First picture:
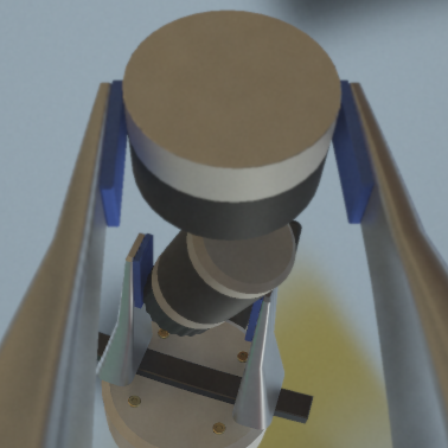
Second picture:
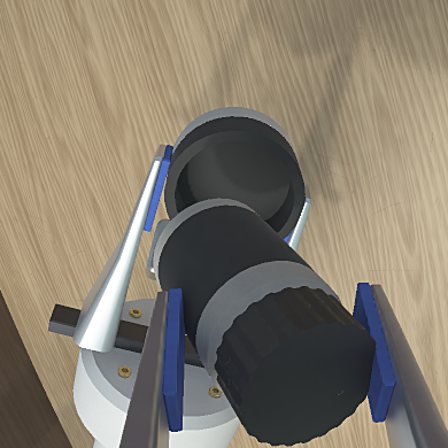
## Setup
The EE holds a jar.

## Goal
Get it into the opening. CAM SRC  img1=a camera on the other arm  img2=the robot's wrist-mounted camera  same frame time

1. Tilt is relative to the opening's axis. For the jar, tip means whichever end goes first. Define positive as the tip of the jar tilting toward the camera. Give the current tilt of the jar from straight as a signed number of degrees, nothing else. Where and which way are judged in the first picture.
5
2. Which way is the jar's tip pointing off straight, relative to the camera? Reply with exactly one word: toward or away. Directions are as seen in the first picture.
toward
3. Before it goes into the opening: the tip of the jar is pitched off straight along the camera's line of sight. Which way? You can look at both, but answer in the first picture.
Toward the lens
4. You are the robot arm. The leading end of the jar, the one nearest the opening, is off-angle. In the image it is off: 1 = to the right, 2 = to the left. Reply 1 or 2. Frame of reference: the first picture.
1
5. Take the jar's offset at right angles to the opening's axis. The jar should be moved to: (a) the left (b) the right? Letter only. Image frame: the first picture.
a
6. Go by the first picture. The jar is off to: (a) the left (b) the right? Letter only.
b
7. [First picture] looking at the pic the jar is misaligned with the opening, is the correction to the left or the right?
to the left
